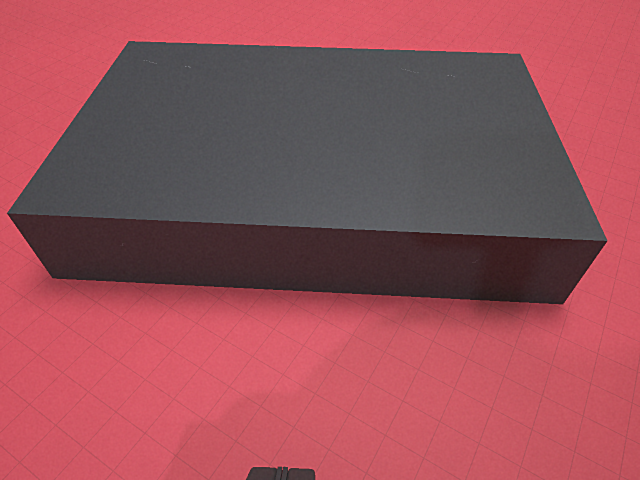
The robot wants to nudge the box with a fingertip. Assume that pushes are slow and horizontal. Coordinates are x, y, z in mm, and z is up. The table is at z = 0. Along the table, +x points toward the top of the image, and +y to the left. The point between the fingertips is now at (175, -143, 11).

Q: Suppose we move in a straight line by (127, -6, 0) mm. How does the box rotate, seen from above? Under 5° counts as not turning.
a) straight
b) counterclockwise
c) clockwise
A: a
